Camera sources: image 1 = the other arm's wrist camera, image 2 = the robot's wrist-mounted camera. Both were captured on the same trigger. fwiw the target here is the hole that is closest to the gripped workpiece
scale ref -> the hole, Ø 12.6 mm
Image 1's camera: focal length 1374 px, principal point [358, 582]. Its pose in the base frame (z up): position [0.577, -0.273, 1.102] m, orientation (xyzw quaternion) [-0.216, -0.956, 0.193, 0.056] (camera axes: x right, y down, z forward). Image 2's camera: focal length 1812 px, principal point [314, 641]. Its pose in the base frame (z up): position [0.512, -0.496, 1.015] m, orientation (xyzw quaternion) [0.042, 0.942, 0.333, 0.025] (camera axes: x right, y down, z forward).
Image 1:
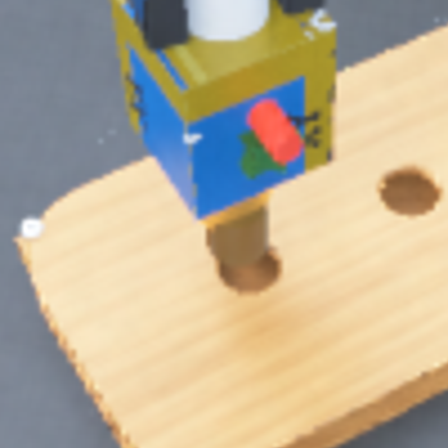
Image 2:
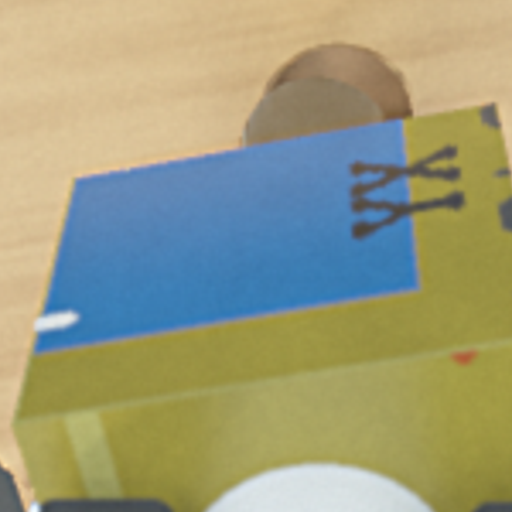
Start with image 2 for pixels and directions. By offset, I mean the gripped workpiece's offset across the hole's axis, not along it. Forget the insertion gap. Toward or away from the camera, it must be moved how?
Away from the camera

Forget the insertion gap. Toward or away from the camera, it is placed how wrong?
Too much toward the camera

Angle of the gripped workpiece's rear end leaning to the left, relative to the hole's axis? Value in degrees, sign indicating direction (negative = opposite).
-1

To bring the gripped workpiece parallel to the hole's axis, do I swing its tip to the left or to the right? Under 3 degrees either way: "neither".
neither

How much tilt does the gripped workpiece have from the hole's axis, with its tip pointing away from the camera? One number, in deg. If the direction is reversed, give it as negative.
1

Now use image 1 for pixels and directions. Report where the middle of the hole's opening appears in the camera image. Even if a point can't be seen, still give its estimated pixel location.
[249, 265]

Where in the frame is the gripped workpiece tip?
[237, 243]

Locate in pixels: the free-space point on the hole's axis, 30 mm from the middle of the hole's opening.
[240, 167]

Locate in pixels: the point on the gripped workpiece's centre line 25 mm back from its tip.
[232, 156]

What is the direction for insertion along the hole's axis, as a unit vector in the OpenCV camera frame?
[-0.02, 0.39, 0.92]

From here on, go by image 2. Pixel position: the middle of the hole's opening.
[338, 123]

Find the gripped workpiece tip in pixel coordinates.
[316, 149]

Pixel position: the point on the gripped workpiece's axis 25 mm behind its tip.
[317, 291]

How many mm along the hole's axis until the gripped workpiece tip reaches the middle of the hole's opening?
7.1 mm

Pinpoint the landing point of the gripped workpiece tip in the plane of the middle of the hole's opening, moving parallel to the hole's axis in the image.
[318, 114]

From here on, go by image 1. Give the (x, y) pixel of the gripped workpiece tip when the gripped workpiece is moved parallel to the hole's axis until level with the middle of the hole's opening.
[239, 264]

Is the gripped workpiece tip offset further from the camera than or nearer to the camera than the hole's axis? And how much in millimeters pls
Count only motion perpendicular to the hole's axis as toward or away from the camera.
0.4 mm further

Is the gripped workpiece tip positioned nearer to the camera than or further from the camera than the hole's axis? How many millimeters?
0.4 mm further

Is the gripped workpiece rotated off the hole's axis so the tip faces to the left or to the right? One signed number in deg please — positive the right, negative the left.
-1

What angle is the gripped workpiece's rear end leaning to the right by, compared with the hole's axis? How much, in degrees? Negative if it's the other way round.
1

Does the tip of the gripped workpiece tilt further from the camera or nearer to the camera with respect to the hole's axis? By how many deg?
1 degree nearer

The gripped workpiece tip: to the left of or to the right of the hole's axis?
left

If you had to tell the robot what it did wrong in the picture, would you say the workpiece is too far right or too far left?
I'd say it's too far left.
